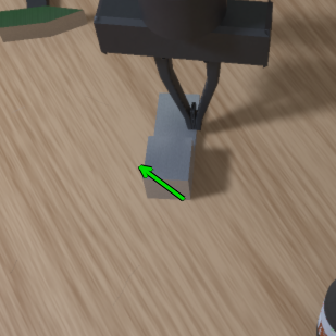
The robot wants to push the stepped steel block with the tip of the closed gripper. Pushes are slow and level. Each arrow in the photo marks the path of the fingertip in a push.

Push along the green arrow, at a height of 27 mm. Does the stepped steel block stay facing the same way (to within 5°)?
No
